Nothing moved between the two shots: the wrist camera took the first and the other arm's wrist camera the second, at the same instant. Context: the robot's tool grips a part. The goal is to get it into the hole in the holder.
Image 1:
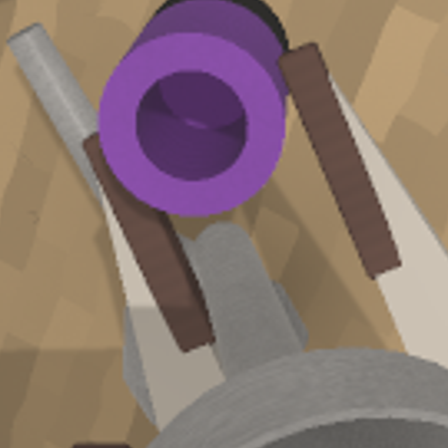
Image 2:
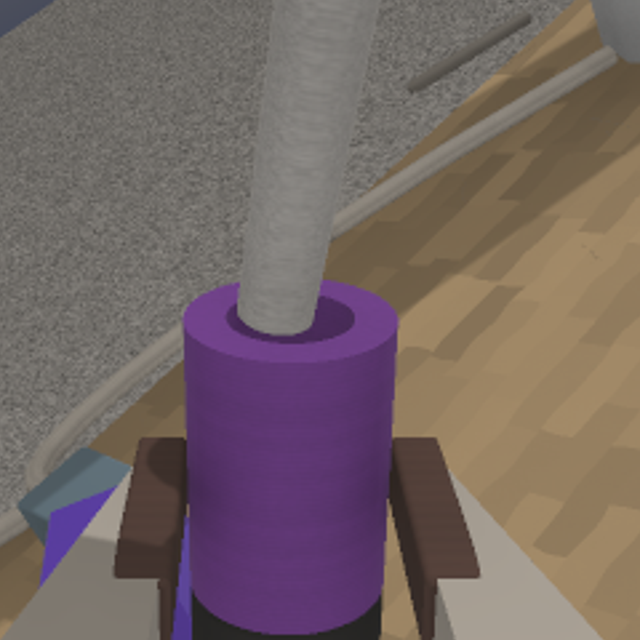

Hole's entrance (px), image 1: (191, 126)
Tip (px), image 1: (223, 249)
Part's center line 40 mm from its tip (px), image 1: (279, 403)
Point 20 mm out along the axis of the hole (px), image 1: (178, 164)
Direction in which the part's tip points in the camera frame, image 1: [-0.22, -0.44, 0.87]
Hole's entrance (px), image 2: (290, 316)
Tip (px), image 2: (275, 313)
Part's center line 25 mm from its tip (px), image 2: (319, 46)
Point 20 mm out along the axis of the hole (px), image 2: (293, 123)
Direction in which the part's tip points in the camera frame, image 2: [-0.13, 0.80, 0.58]
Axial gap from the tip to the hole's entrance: 6.3 mm
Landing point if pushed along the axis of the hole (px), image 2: (274, 376)
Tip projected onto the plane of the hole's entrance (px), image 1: (225, 235)

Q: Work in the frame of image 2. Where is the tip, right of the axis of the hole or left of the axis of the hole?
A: Left

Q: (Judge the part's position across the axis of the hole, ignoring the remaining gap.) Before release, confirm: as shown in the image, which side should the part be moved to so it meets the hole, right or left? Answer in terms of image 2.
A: Right

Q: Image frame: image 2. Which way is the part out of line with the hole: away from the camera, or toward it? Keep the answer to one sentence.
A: It is out of line toward the camera.

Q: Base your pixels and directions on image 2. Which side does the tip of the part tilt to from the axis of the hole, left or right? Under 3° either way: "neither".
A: Left

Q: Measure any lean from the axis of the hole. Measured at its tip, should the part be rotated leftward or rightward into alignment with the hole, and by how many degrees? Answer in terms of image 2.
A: Rightward, 8°

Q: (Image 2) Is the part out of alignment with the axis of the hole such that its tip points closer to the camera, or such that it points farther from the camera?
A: Farther

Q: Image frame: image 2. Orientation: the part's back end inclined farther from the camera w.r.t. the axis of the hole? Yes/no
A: No
